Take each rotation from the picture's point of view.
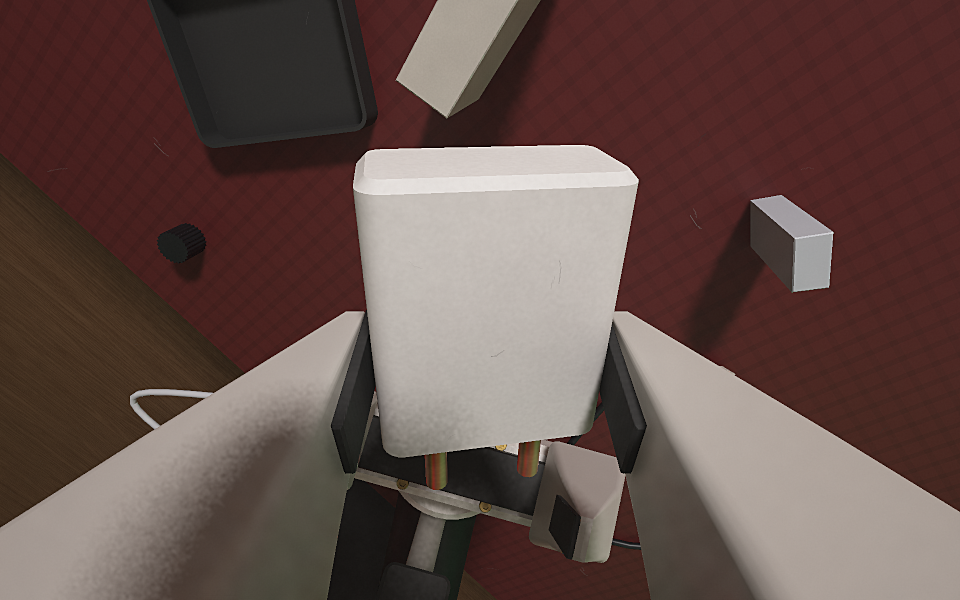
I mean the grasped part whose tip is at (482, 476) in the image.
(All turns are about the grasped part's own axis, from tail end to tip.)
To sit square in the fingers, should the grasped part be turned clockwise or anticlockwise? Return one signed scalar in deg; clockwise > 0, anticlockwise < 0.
10.4

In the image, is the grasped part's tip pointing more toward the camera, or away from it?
away

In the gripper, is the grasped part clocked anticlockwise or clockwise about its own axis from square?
anticlockwise
